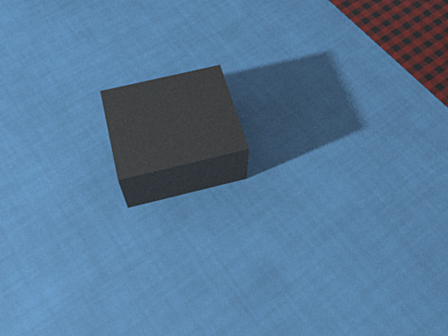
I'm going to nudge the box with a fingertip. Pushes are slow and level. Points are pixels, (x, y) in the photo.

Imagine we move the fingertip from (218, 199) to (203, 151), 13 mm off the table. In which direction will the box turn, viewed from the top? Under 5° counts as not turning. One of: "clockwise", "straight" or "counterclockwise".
counterclockwise
